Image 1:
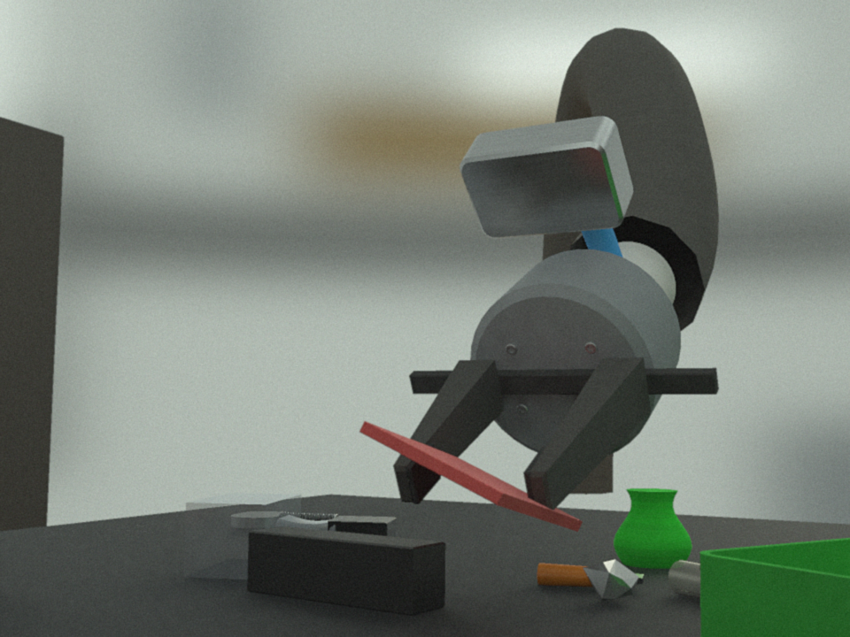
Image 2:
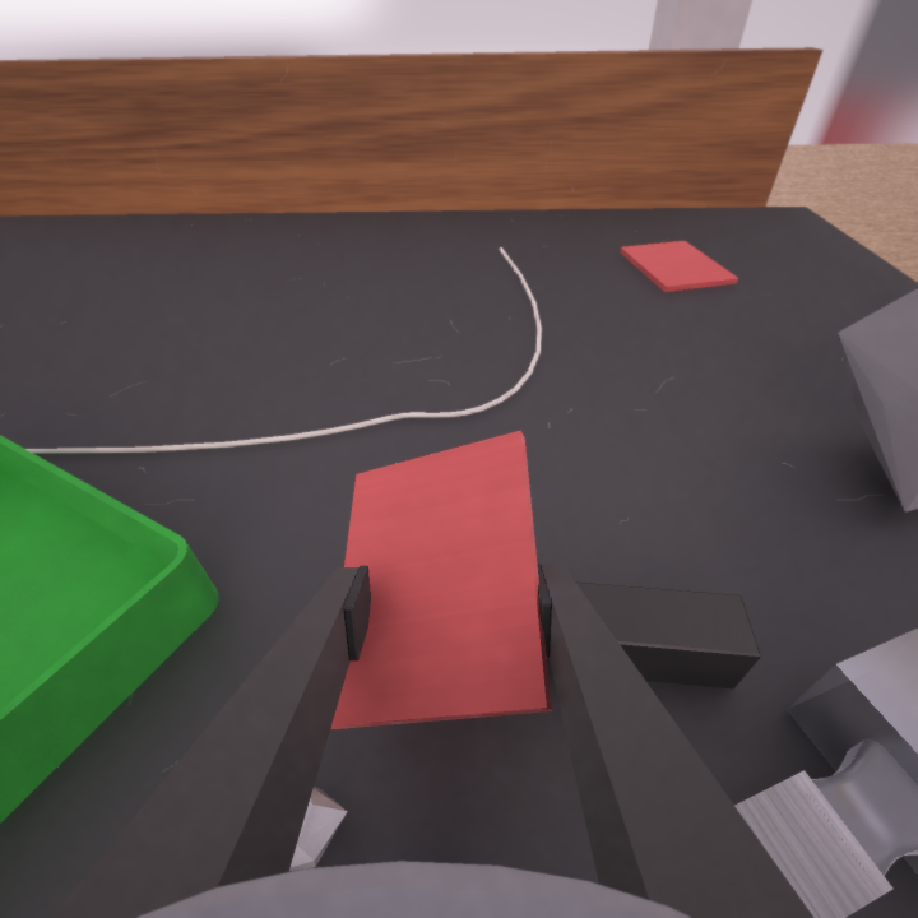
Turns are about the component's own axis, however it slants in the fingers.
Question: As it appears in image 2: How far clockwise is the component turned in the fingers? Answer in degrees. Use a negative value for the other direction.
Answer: -22
